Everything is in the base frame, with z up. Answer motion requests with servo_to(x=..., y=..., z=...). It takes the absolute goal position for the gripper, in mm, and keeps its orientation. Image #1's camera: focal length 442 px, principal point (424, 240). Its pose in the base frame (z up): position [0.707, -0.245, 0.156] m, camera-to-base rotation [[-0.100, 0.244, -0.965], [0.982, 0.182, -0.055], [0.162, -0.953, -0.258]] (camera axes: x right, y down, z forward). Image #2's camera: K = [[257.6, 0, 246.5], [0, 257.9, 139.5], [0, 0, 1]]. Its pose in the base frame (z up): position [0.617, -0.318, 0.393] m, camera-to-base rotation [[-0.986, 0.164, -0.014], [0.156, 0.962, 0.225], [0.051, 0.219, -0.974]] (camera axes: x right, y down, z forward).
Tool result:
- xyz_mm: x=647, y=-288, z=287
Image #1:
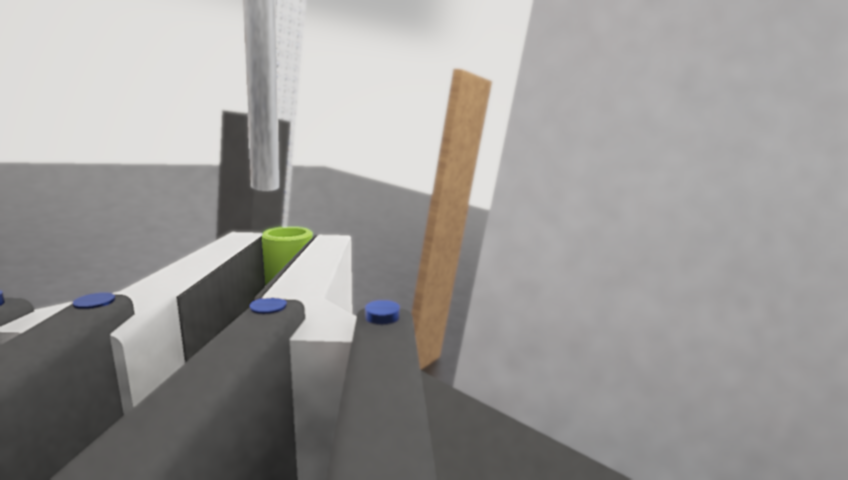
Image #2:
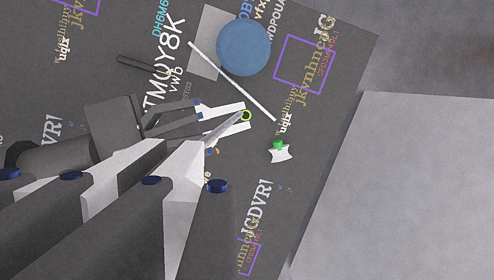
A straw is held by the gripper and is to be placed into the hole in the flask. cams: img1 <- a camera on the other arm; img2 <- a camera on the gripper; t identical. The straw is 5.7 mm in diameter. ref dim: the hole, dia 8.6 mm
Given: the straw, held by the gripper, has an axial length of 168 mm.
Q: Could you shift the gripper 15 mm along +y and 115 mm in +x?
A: servo_to(x=762, y=-273, z=287)

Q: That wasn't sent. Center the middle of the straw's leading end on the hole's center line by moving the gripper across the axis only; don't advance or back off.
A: servo_to(x=642, y=-286, z=287)
